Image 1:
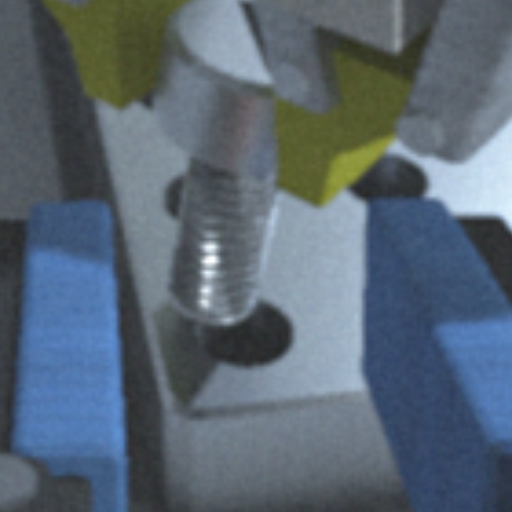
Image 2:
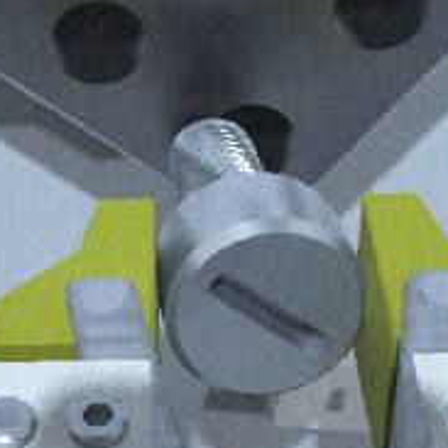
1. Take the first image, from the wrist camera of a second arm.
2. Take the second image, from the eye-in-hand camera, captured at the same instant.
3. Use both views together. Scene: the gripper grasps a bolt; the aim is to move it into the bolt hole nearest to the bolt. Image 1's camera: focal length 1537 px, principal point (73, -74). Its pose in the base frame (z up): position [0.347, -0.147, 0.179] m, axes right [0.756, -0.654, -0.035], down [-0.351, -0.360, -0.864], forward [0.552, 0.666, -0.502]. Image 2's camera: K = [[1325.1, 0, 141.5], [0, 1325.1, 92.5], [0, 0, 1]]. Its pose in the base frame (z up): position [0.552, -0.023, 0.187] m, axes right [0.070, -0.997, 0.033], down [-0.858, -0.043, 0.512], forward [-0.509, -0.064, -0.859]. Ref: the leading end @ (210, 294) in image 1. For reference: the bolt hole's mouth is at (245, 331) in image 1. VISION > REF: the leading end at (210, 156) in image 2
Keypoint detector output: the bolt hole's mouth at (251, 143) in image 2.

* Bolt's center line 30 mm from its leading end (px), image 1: (250, 103)
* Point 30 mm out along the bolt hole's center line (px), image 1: (250, 145)
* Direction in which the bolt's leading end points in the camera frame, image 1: [-0.12, 0.88, 0.47]
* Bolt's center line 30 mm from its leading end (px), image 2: (252, 270)
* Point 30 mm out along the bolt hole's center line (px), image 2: (277, 282)
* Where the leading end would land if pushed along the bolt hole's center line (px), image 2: (209, 145)
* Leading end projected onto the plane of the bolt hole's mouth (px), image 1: (210, 310)
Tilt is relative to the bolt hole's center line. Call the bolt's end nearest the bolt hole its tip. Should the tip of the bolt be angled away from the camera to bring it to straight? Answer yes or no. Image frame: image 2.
no
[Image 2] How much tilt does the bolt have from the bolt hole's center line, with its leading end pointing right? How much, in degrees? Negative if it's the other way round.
-6
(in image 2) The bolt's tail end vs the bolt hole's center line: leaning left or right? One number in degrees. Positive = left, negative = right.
-6
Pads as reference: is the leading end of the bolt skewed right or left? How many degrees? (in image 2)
Left, 7 degrees
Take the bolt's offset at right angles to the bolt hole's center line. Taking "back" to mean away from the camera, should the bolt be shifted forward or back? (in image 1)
forward
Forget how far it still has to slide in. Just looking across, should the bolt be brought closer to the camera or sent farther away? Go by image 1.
closer
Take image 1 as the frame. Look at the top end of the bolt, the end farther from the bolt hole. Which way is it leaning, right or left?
Right
